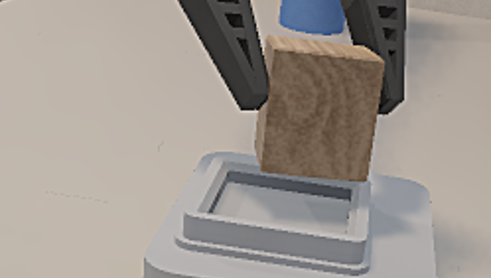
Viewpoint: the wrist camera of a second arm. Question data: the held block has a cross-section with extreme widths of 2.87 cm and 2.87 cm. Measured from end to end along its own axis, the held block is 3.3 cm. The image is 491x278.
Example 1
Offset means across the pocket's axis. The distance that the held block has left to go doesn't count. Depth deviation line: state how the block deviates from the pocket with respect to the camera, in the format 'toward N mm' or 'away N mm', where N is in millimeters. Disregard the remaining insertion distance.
away 10 mm

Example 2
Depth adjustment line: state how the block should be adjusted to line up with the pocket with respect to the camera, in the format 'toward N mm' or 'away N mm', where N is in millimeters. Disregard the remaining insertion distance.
toward 10 mm

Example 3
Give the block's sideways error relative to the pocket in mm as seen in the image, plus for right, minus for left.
+5 mm

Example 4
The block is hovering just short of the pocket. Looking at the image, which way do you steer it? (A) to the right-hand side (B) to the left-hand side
B

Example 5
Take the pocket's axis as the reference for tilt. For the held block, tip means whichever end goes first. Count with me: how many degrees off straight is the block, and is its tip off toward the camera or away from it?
7 degrees, toward the camera.

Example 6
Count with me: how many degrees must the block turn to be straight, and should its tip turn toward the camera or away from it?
7 degrees, away from the camera.

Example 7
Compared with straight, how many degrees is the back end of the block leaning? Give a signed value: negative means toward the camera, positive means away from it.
+7°
